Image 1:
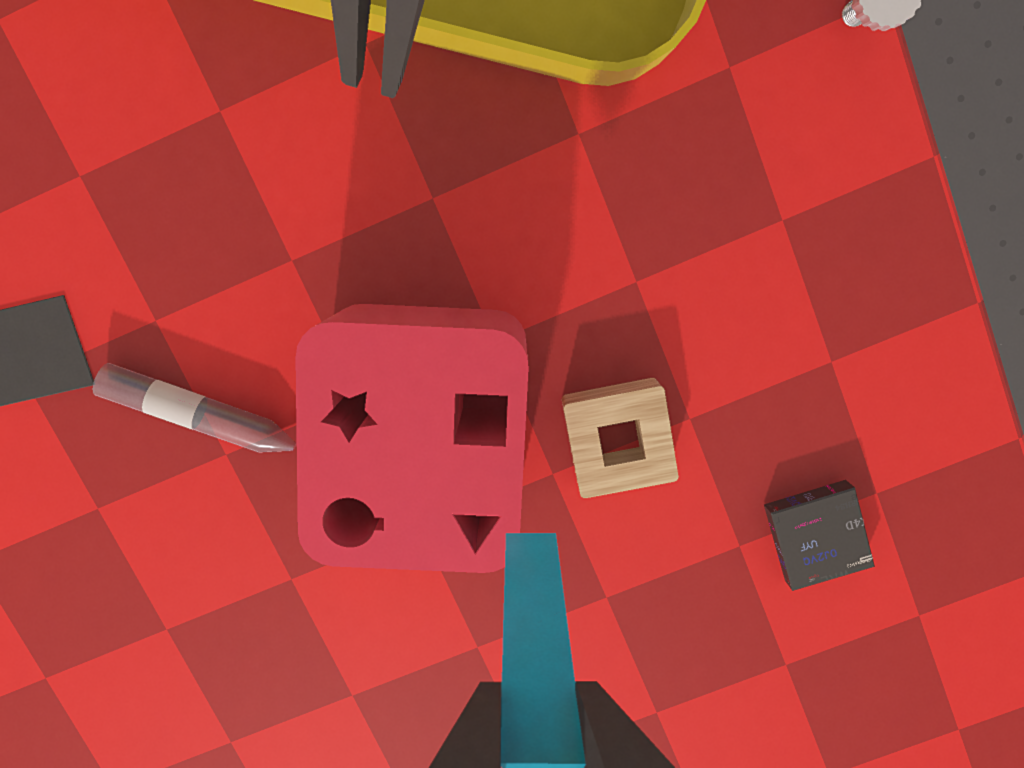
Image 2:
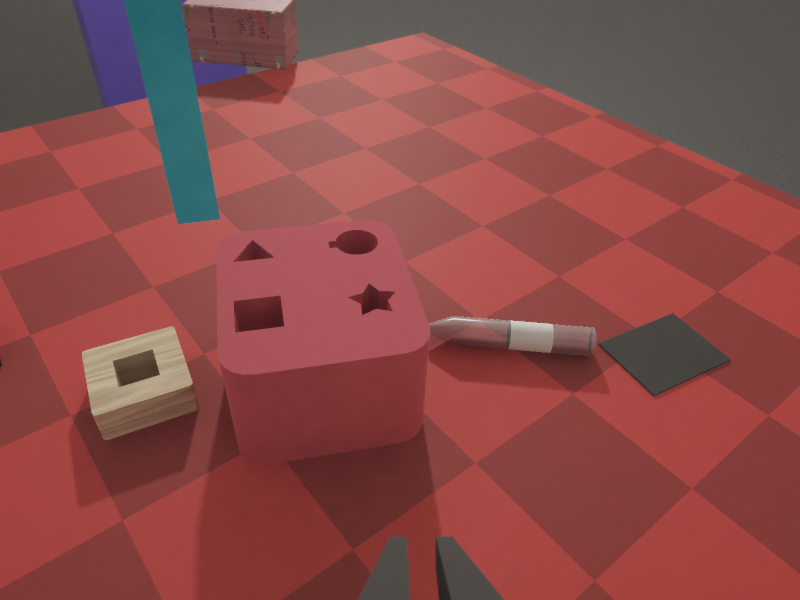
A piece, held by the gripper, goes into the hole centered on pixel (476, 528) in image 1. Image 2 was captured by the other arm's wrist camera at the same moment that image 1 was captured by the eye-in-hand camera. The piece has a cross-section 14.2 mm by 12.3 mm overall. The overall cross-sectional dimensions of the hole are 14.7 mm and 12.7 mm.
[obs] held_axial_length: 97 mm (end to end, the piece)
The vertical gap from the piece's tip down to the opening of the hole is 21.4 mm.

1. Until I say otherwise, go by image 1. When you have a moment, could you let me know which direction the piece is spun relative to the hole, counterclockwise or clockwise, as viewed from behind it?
Counterclockwise

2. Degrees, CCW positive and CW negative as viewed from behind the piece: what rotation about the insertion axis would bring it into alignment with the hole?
-3°

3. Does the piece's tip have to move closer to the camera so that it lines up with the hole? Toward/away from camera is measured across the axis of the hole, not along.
No

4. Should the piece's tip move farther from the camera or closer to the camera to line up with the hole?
Farther

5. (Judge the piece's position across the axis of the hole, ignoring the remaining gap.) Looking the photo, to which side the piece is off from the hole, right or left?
Right

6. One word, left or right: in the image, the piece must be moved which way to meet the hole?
left

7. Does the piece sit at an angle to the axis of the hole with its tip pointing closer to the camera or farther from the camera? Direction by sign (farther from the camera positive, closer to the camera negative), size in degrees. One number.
0
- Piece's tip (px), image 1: (530, 546)
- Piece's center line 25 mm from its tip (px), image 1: (532, 586)
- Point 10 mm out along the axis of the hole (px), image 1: (474, 541)
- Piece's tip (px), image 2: (198, 215)
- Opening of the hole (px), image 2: (253, 252)
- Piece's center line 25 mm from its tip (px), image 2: (185, 150)
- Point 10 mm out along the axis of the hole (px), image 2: (250, 230)
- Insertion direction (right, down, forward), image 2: [-0.03, 0.75, 0.66]
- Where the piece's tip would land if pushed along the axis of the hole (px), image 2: (209, 264)
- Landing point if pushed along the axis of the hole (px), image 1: (529, 518)

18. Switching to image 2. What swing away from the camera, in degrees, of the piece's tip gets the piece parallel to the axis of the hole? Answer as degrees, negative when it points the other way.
0
